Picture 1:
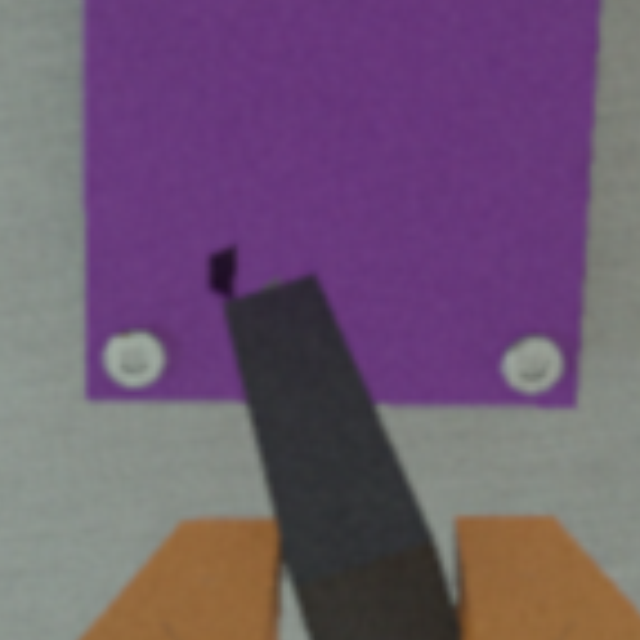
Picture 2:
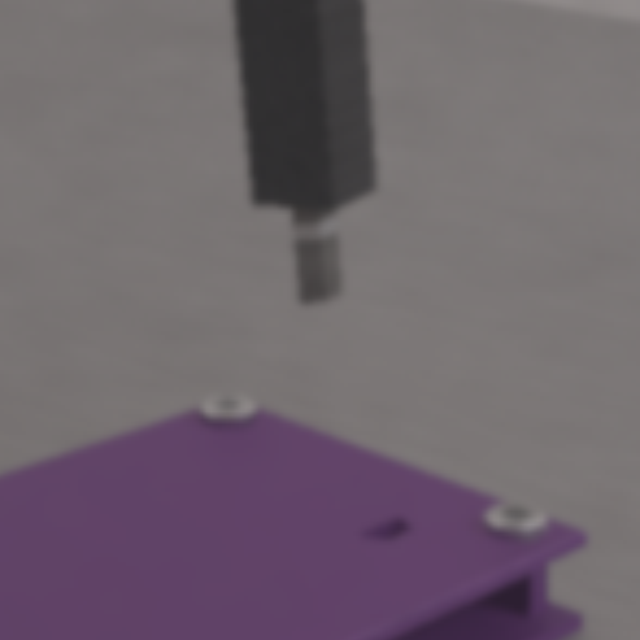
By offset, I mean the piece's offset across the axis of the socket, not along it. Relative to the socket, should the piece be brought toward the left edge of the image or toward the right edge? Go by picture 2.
It should be brought toward the right edge.
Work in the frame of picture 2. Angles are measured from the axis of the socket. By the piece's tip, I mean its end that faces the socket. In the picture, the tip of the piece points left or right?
right
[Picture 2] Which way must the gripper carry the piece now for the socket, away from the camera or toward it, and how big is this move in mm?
Toward the camera, 1.4 mm.
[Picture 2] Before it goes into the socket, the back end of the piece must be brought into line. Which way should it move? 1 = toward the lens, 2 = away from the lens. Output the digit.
1
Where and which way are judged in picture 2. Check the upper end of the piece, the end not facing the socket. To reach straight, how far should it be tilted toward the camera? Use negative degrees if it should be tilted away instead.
3.9°
